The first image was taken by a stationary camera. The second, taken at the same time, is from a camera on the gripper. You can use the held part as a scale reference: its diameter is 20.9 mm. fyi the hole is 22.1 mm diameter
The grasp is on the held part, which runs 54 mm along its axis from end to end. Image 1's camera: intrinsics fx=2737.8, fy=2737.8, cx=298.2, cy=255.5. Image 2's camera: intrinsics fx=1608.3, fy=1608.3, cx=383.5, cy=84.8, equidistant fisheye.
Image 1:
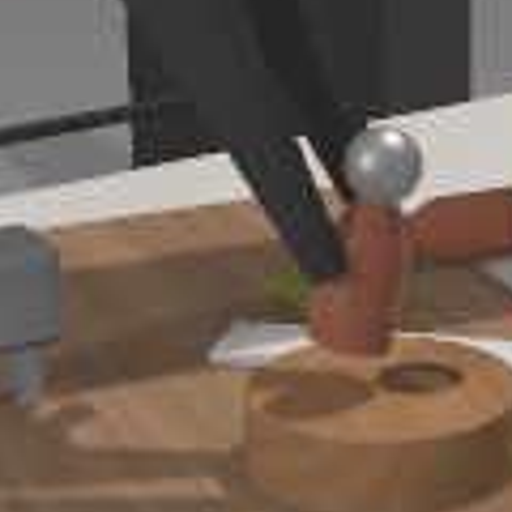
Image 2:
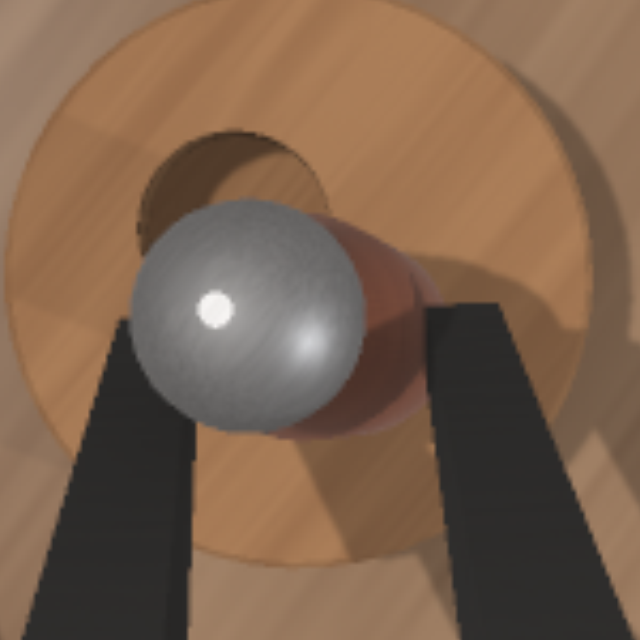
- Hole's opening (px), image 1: (418, 378)
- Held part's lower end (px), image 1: (348, 344)
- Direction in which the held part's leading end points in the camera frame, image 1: [-0.18, 0.96, 0.20]
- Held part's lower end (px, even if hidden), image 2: (353, 337)
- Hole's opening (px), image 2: (234, 227)
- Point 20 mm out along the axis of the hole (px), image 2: (225, 229)
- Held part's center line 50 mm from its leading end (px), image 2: (228, 312)
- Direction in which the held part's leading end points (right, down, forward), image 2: [0.17, 0.19, 0.97]
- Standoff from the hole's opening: 11.2 mm
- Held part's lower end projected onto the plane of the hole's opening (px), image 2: (350, 329)
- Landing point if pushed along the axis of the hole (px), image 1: (349, 387)
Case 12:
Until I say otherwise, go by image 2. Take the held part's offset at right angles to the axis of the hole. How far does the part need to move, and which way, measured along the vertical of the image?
11.6 mm toward the top
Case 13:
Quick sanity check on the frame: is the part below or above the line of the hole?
Below
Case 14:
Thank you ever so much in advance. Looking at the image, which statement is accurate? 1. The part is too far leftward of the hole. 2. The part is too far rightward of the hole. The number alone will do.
2
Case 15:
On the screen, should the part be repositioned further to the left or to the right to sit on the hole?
It should be repositioned further to the left.
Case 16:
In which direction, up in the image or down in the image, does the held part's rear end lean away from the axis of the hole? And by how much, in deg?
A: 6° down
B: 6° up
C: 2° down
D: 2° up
B
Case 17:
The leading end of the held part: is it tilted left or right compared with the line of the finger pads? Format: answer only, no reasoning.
Right
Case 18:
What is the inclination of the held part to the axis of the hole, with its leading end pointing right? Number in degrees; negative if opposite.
13
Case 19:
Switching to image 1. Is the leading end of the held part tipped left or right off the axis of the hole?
Left
